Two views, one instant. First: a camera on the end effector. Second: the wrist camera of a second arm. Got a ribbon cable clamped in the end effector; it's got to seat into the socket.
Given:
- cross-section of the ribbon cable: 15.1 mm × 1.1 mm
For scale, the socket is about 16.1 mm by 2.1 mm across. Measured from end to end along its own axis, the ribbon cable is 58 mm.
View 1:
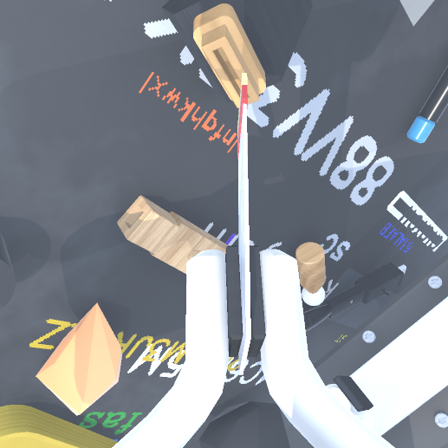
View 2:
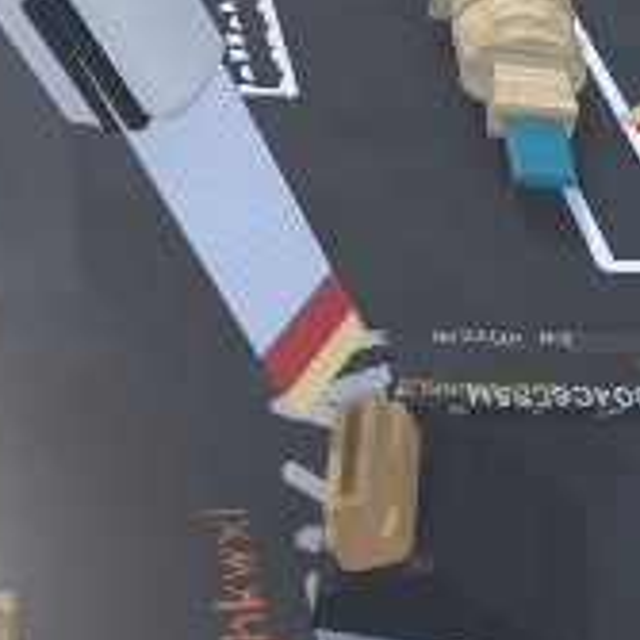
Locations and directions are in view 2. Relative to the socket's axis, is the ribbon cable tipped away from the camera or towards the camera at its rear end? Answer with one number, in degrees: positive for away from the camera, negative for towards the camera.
3
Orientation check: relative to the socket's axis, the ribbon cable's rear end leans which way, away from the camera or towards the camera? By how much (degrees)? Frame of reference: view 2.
away, 3°
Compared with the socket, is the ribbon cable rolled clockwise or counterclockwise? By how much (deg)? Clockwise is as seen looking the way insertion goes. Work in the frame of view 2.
clockwise, 28°
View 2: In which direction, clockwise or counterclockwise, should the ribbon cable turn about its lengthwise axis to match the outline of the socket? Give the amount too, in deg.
counterclockwise, 28°
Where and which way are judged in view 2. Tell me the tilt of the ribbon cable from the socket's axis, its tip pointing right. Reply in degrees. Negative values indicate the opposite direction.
-2
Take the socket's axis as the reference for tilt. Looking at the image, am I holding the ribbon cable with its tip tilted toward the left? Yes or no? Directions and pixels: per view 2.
Yes
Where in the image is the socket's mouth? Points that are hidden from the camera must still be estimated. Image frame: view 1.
(231, 76)
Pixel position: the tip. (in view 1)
(241, 102)
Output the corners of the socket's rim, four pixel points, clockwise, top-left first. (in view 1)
(212, 51), (221, 48), (249, 98), (241, 101)
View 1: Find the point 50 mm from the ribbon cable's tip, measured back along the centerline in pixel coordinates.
(243, 305)
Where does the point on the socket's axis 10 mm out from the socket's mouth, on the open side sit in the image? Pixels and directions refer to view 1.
(232, 105)
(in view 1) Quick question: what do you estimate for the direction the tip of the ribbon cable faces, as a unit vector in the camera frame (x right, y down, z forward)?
[0.04, -0.81, 0.58]
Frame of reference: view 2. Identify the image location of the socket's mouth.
(349, 446)
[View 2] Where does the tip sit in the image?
(331, 375)
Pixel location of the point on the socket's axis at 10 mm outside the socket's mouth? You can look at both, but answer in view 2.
(315, 392)
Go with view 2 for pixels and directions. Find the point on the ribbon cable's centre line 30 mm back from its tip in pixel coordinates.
(214, 167)
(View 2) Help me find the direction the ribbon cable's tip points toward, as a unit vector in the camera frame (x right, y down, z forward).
[0.47, 0.65, 0.60]
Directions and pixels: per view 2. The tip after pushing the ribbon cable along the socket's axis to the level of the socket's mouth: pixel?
(369, 437)
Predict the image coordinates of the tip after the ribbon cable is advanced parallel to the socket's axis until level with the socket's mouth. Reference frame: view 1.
(240, 69)
